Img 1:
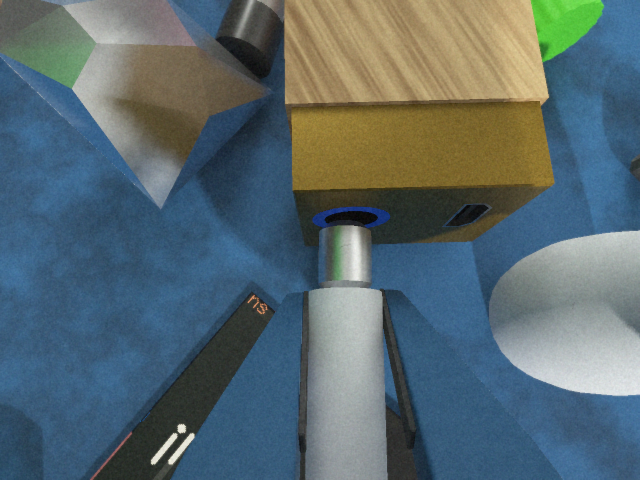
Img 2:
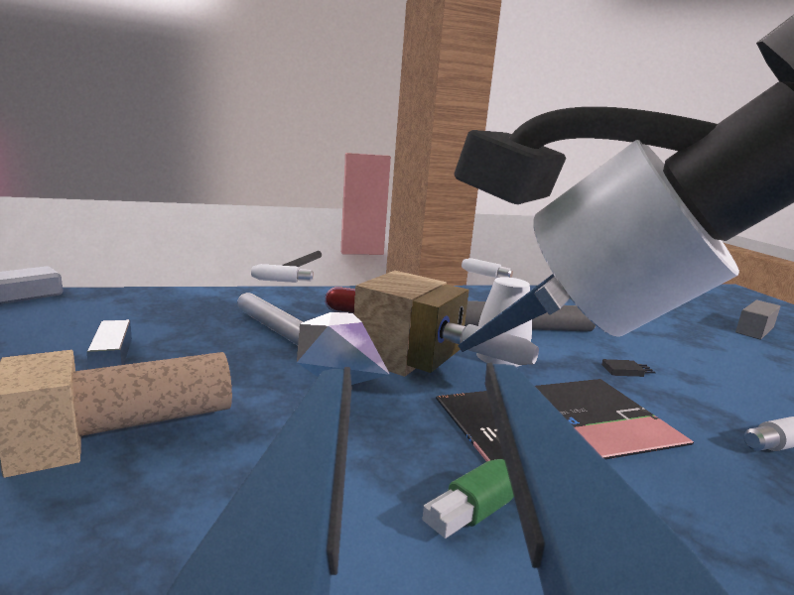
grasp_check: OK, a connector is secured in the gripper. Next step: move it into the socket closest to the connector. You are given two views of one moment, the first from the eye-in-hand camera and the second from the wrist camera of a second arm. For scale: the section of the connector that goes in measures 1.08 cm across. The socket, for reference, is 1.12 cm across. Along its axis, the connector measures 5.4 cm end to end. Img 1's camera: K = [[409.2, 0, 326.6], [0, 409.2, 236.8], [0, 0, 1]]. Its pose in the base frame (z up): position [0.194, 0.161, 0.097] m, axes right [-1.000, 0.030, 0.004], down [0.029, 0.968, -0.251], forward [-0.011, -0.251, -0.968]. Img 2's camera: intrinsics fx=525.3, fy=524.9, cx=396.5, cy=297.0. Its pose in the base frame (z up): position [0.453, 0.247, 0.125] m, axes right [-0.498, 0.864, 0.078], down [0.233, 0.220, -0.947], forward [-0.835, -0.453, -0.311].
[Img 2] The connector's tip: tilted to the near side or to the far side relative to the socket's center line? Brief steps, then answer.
If it were straight, the connector would be seen about 69° from end-on
It's seen about 67° from end-on
Its tail end leans 69 - 67 = 2° to the near side, so its tip points to the far side
=> far side
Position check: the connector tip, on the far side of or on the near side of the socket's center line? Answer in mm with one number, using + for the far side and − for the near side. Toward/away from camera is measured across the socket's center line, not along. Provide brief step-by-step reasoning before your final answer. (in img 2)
Img 2: tip at [444, 330], socket at [443, 329]
Img 1: tip at [344, 225], socket at [351, 219]
Let g be the gap along the axis, d the offset away from img 2's camera, and s the offset downward in img 2
s ≈ 0.5 mm
In img 2 it looks 0.8 mm out along the axis: 0.93 g + 0.36 d = 0.8
In img 1 it looks -1.3 mm across the axis (right is positive): 0.89 d - 0.45 s = -1.3
Solving: g = 1.3 mm, d = -1.2 mm
=> -1.2
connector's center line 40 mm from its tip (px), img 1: [345, 435]
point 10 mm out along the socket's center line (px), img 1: [353, 266]
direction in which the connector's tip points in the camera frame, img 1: [0.01, -0.96, 0.27]
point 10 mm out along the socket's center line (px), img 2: [459, 333]
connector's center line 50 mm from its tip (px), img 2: [528, 353]
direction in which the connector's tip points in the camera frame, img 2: [-0.85, -0.21, 0.49]
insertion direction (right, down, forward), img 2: [-0.86, -0.22, 0.45]
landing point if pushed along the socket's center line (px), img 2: [442, 330]
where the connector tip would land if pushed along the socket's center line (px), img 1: [344, 219]
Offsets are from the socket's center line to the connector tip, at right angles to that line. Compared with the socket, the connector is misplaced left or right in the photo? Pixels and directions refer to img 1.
Left
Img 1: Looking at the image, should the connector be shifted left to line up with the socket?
No
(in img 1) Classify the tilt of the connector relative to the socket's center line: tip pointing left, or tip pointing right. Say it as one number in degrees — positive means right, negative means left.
2
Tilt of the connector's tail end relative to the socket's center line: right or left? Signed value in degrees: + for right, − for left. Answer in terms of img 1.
-2
